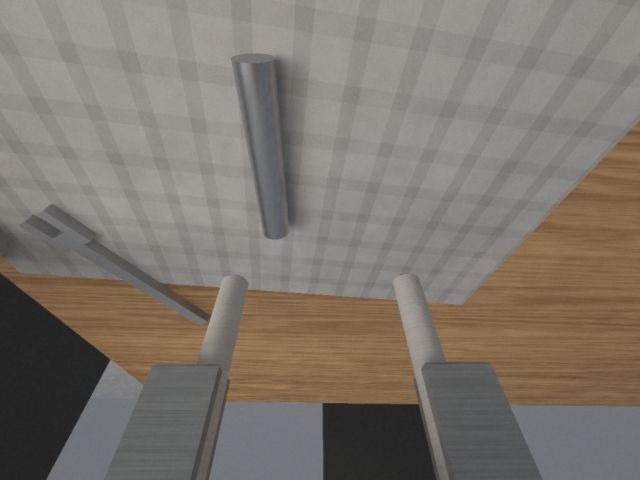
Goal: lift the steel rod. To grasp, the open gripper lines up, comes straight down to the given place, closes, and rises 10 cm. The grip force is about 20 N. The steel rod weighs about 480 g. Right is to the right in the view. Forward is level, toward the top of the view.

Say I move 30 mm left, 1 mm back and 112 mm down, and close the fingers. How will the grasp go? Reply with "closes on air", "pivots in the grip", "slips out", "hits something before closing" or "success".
success

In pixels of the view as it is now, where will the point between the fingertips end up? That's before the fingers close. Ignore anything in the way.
(279, 156)

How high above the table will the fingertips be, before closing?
9 mm

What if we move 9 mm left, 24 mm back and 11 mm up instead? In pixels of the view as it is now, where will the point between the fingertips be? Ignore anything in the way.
(300, 328)

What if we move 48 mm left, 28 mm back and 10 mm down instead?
(230, 295)

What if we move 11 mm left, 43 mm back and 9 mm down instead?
(301, 310)

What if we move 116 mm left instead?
(52, 279)

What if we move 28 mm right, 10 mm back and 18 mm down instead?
(375, 261)

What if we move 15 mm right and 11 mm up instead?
(358, 301)

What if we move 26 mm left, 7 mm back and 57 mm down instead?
(276, 209)

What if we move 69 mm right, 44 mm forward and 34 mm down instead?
(490, 144)
